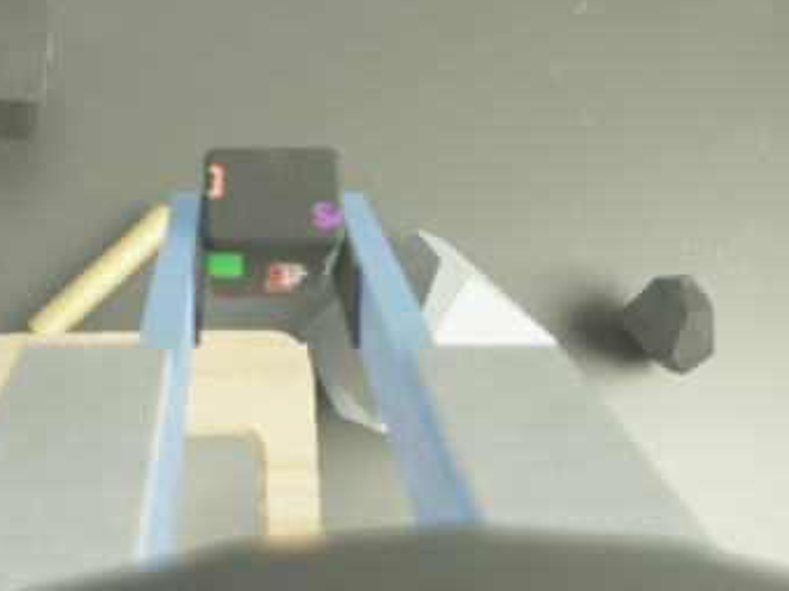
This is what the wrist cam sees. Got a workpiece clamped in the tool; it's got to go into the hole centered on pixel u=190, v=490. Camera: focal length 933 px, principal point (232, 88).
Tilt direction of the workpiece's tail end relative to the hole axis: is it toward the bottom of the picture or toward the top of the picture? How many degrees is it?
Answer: 0.0 deg

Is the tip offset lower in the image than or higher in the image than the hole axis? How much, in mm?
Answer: higher, 37.8 mm

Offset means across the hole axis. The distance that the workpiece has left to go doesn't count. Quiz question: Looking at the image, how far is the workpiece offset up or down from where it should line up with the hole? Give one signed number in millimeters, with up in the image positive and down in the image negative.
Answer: +37.8 mm
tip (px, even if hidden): (265, 257)
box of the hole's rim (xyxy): [120, 433, 260, 551]
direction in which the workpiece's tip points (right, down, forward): [0.00, 0.42, 0.91]

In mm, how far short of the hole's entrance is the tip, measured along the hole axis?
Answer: Unclear from nearly end-on: roughly 1 to 19 mm. A look from the side would help.
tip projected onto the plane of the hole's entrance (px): (264, 264)
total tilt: 0.0 deg
